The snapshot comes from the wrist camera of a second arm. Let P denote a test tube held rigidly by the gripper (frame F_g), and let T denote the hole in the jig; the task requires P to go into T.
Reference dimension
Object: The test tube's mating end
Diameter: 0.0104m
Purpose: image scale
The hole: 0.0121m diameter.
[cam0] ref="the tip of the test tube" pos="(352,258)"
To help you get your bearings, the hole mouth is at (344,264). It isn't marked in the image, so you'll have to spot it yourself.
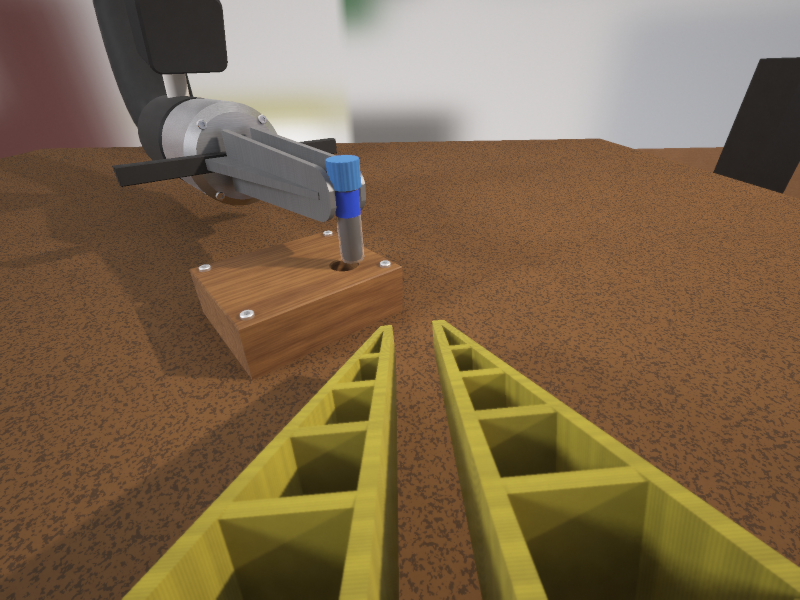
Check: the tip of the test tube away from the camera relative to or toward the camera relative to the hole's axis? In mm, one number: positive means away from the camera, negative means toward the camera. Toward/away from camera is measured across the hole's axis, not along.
-1
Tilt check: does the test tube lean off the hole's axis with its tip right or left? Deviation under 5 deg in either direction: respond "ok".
ok
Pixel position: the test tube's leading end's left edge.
(342,259)
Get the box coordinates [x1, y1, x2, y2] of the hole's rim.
[330, 259, 357, 270]
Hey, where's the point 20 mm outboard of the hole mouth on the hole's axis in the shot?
(340,222)
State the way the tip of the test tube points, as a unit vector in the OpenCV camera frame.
[0.03, 0.84, 0.55]
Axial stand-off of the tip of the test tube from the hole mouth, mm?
3 mm
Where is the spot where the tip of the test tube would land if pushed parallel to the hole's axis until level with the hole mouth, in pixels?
(353,265)
